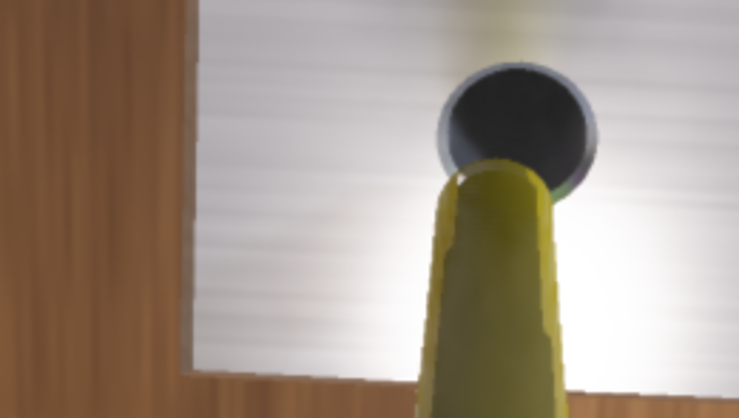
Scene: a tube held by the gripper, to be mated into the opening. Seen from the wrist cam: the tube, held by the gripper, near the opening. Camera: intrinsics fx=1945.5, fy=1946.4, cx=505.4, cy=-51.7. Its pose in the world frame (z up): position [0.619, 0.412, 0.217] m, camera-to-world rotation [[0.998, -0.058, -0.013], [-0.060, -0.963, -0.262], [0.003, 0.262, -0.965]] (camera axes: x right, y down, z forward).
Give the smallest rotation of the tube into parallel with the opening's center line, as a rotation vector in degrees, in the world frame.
[3, 0, 0]
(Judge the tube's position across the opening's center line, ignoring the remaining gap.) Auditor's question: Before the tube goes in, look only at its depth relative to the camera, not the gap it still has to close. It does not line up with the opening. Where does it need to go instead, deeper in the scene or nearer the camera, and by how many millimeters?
Nearer the camera, 3 mm
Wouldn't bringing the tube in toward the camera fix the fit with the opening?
Yes
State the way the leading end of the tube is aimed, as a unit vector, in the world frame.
[0.00, -0.05, -1.00]
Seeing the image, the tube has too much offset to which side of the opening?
The left
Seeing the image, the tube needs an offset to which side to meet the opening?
The right
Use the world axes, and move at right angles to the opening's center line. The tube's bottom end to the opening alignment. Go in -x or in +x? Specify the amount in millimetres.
+x, 2 mm
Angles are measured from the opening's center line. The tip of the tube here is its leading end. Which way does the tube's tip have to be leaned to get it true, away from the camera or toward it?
Toward
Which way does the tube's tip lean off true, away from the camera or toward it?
Away
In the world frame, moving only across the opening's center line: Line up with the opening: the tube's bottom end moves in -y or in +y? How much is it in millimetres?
+y, 3 mm
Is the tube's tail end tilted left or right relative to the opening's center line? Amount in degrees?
0°
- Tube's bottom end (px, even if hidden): [494, 211]
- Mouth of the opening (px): [517, 138]
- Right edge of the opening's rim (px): [587, 138]
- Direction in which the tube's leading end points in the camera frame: [0.00, -0.21, 0.98]
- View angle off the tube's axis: 20°
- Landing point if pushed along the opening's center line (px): [495, 171]
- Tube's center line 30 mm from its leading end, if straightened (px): [493, 379]
